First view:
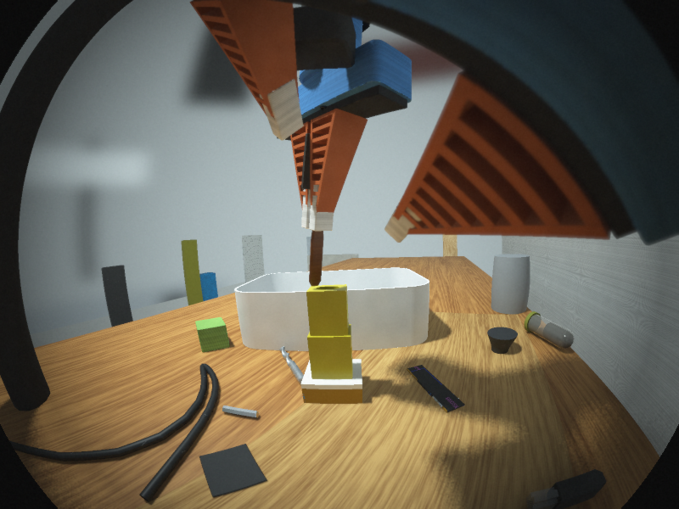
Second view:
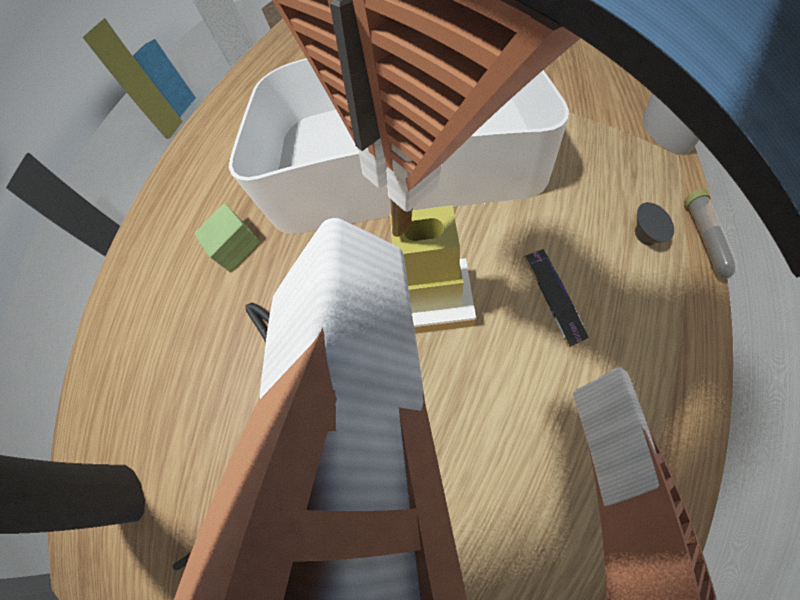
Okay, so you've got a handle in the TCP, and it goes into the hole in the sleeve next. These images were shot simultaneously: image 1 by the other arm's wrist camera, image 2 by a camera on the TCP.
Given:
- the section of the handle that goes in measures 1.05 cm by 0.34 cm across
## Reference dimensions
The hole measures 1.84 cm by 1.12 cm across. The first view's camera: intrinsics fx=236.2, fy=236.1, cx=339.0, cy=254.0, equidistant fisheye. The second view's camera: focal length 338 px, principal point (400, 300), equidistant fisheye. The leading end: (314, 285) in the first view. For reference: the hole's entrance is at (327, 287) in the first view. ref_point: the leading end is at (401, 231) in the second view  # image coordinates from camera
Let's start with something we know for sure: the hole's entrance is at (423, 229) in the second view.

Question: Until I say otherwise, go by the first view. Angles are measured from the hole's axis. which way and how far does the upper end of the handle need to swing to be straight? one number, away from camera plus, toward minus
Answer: +10°

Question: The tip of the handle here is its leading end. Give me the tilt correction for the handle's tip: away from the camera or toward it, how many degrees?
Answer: Toward the camera, 10°

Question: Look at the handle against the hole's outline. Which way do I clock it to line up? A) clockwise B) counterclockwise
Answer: A

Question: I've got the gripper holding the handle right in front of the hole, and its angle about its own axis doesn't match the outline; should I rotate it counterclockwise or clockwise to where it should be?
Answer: Rotate it 40° clockwise.

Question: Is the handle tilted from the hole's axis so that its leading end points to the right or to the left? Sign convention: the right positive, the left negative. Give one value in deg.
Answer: -6

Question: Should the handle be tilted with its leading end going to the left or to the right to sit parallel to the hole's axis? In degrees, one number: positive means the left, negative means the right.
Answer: -6

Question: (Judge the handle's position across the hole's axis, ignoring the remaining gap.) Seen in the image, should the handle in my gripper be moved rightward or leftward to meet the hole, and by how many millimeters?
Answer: Rightward, 9.7 mm
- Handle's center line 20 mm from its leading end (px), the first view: (316, 260)
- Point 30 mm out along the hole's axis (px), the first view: (325, 249)
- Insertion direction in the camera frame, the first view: [0.05, 1.00, 0.07]
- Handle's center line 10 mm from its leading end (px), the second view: (402, 221)
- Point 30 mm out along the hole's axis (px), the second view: (416, 187)
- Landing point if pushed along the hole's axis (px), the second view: (402, 234)
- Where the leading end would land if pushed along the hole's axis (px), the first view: (315, 288)
